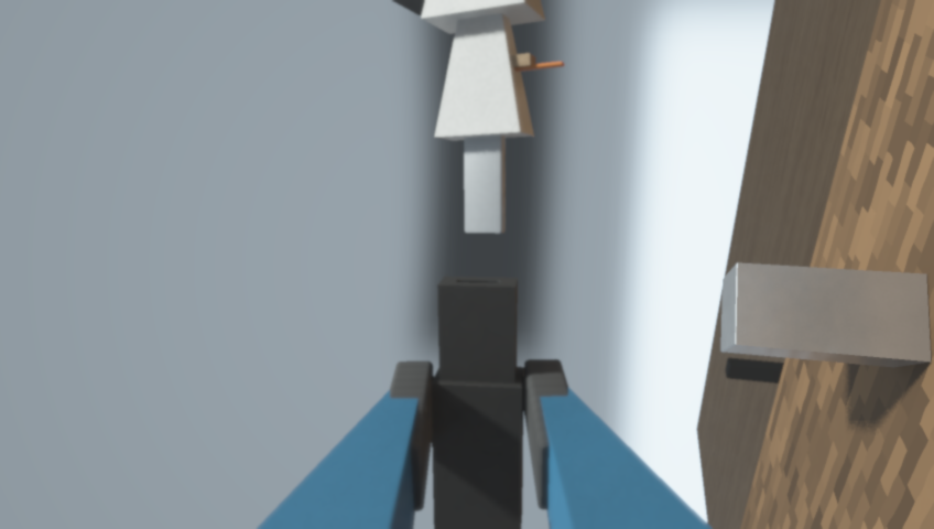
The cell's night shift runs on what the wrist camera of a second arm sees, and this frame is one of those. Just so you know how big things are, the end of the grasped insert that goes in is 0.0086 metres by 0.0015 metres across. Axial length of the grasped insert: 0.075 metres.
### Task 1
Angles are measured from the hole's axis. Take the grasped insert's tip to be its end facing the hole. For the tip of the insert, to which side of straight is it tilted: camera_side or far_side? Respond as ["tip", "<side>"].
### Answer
["tip", "camera_side"]

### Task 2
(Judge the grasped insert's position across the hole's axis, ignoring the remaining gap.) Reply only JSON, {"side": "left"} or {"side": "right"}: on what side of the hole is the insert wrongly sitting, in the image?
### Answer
{"side": "right"}
